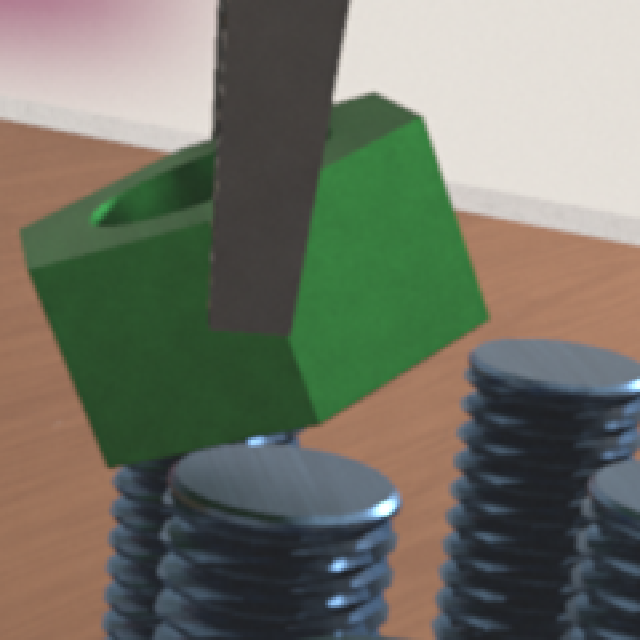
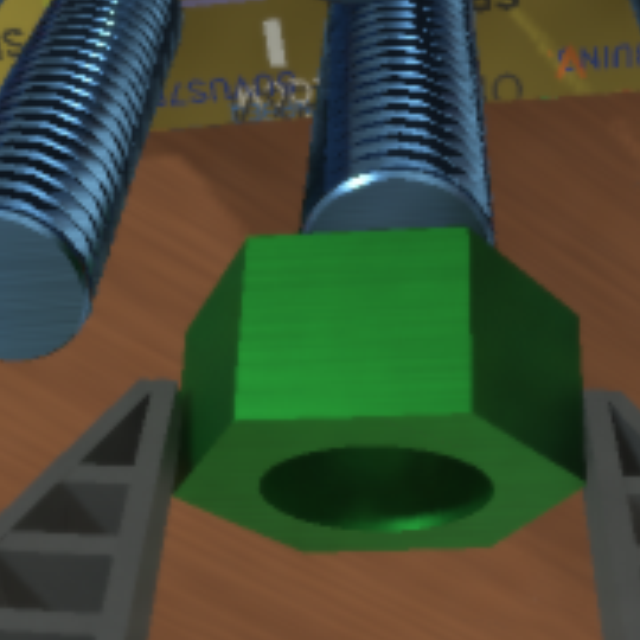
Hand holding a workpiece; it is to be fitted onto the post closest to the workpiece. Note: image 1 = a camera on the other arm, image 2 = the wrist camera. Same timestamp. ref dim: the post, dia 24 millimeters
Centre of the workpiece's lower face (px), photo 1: [281, 368]
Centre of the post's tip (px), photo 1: [284, 478]
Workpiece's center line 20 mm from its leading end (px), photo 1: [211, 179]
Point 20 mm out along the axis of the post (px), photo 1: [304, 282]
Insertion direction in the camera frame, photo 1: [-0.08, 0.95, 0.31]
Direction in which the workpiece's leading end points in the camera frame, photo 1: [0.34, 0.89, 0.30]
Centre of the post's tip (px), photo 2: [396, 257]
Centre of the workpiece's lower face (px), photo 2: [379, 321]
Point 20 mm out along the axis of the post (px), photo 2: [395, 364]
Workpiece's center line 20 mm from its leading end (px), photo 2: [376, 488]
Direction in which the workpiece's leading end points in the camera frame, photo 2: [-0.02, -0.87, 0.50]
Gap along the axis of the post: 10.7 mm
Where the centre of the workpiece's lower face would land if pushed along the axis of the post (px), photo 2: [380, 266]
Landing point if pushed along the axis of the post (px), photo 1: [271, 471]

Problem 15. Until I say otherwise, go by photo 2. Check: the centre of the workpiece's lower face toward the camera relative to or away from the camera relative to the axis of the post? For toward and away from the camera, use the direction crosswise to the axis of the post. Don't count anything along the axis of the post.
Away

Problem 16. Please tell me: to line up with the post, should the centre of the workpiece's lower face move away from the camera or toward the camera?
Toward

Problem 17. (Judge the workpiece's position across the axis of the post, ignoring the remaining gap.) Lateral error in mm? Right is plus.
-1.9 mm

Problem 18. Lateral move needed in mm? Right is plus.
1.9 mm

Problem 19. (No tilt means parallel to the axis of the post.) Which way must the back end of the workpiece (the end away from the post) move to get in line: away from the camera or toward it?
Toward it

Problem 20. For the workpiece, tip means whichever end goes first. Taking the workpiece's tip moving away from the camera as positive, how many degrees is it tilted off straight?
-25°
